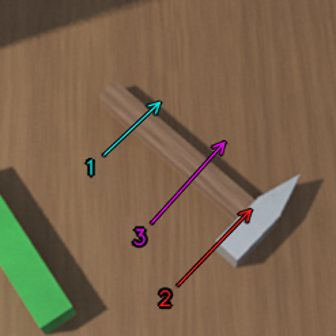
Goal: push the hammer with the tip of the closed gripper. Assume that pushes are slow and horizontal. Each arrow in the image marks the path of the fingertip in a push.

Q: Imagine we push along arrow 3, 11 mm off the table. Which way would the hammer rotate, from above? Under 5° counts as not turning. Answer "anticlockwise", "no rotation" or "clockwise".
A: clockwise
